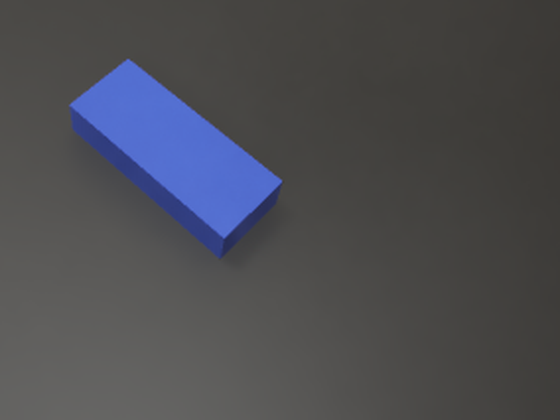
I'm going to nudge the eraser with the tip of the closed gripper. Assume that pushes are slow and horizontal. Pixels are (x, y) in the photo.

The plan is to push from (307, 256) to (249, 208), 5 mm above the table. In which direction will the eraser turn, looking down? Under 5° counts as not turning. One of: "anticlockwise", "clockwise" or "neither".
neither
